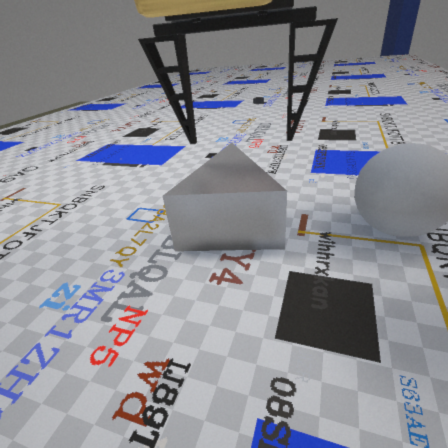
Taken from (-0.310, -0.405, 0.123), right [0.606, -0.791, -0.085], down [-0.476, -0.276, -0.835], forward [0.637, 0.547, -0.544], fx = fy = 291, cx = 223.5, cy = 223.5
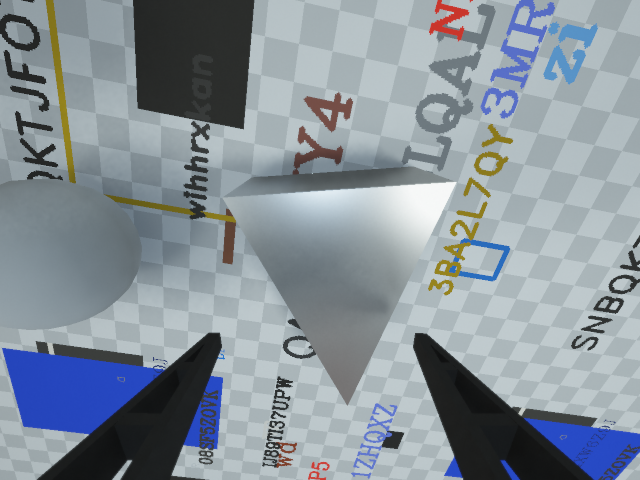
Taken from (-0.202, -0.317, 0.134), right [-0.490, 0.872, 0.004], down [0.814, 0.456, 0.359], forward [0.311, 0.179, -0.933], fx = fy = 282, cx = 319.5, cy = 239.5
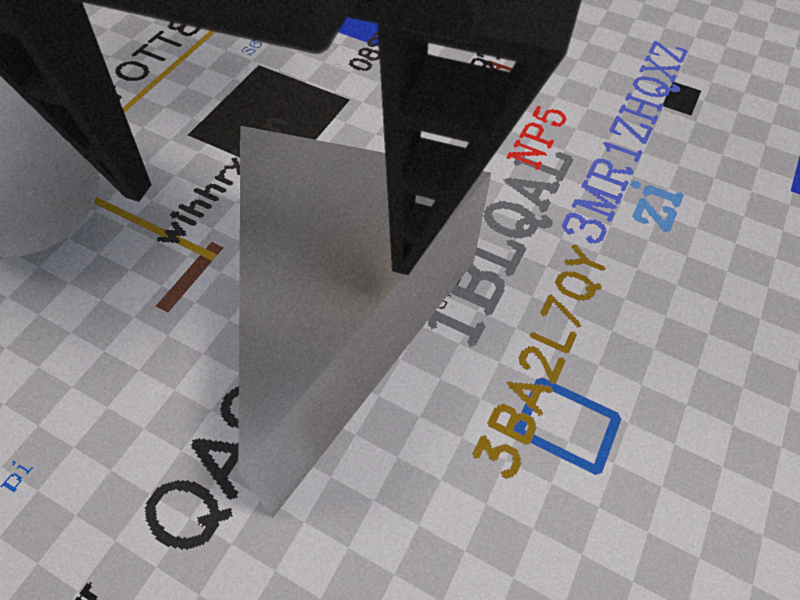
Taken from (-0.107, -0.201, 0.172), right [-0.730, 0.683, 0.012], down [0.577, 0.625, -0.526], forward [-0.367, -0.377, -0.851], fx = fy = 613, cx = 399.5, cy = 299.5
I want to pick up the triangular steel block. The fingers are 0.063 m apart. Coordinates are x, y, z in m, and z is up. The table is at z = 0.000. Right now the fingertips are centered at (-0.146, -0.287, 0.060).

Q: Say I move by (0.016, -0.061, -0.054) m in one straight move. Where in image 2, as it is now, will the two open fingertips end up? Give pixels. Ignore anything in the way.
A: (128, 236) and (258, 236)

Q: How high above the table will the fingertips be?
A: 0.006 m

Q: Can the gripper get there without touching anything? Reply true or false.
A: false
